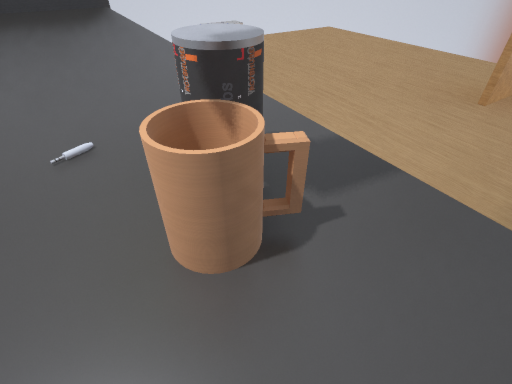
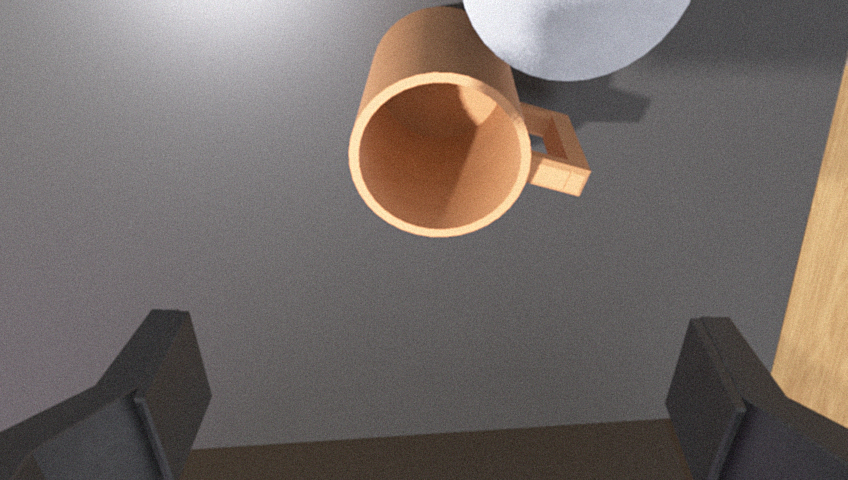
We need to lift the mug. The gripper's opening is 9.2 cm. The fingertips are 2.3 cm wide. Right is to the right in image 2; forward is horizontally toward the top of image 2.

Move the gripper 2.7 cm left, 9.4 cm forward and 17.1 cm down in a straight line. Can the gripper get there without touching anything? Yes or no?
No
